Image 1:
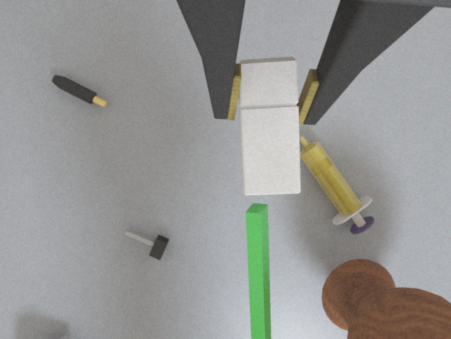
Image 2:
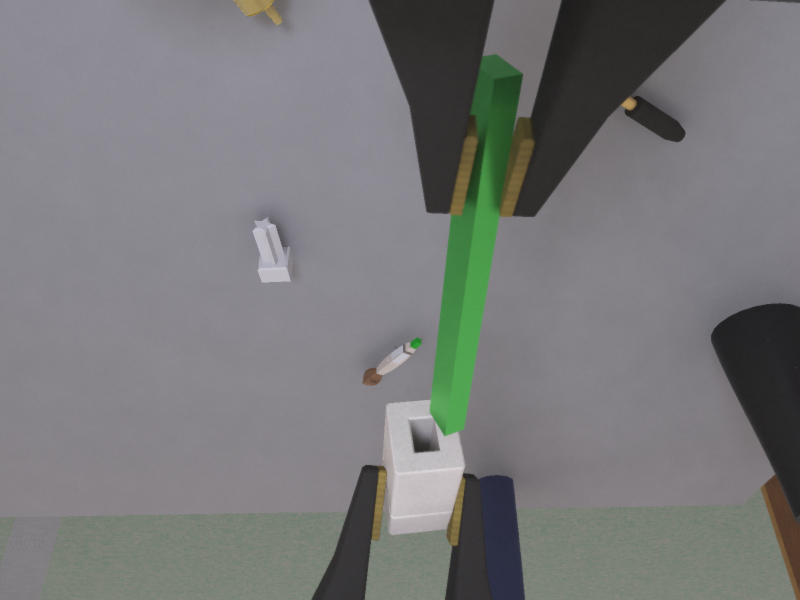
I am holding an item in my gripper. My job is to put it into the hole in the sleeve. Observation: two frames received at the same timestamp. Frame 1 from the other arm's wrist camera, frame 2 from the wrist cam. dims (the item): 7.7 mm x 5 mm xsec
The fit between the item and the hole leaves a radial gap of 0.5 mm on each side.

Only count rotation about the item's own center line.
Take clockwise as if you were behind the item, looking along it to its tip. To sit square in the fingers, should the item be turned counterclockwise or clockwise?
clockwise

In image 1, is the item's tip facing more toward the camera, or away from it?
toward

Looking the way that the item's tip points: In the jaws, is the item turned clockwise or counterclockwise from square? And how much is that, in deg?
counterclockwise, 24 degrees

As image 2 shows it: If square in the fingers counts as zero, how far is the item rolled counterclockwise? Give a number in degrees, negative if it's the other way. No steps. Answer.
24
